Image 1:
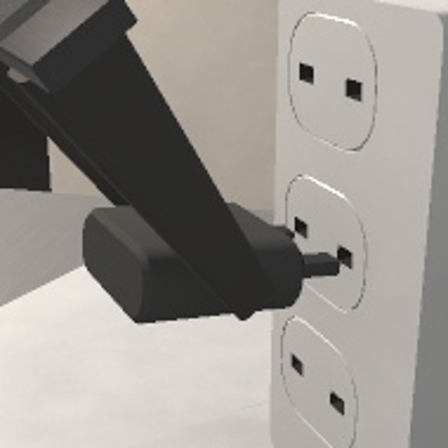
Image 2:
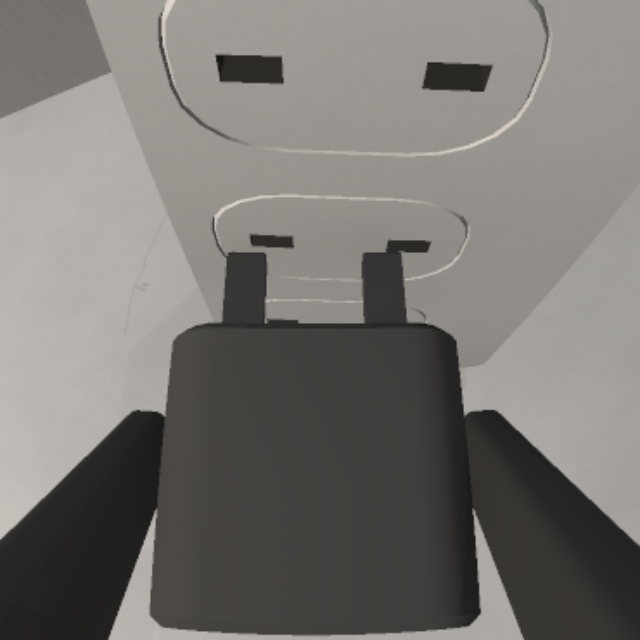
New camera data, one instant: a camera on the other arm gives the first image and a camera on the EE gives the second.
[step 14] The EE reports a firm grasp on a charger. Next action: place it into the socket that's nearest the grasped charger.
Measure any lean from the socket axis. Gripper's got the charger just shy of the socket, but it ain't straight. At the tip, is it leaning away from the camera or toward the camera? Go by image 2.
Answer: Away
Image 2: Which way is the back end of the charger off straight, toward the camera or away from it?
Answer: Toward the camera, by 8°.
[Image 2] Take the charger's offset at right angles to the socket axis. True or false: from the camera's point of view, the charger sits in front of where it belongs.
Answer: False
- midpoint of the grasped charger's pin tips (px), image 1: (310, 248)
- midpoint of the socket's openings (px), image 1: (322, 241)
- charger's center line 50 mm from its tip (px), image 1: (144, 260)
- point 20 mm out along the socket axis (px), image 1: (256, 254)
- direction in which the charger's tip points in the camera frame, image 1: [0.89, -0.03, 0.45]
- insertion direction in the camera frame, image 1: [0.92, -0.14, 0.37]
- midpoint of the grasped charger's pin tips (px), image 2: (314, 257)
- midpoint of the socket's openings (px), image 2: (340, 244)
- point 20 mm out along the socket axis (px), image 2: (336, 365)
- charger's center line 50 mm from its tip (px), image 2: (315, 569)
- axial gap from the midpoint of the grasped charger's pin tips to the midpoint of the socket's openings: 0.10 cm
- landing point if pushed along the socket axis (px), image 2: (314, 251)
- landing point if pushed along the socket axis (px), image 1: (313, 248)
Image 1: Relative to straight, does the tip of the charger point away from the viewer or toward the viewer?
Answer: away
